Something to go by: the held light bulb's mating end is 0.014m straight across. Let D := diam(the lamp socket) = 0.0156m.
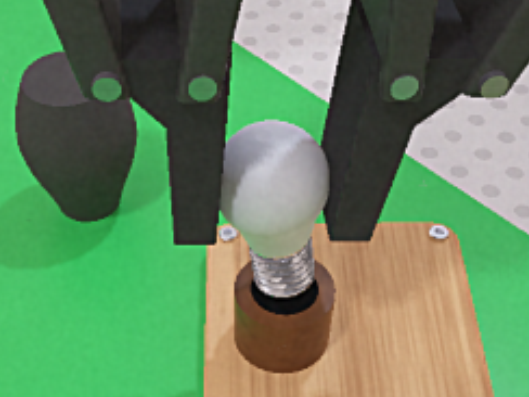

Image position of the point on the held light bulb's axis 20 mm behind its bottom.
(275, 213)
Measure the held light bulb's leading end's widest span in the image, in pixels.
59
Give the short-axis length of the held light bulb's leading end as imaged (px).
44
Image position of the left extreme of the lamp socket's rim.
(250, 286)
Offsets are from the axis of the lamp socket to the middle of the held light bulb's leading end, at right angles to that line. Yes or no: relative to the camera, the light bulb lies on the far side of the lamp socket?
Yes
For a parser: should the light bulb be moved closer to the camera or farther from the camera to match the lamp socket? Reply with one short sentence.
It should be moved closer to the camera.
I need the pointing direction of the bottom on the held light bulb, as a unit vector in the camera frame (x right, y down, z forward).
[0.17, 0.61, 0.78]
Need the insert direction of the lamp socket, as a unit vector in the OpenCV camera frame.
[0.03, 0.62, 0.79]
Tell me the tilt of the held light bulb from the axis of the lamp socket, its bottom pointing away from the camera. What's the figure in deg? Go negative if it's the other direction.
1.1
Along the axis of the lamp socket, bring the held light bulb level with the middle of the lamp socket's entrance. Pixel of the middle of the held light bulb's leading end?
(284, 284)
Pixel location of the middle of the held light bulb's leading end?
(284, 275)
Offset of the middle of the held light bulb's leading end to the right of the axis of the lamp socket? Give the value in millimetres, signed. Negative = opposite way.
-0.1
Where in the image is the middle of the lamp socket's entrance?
(284, 288)
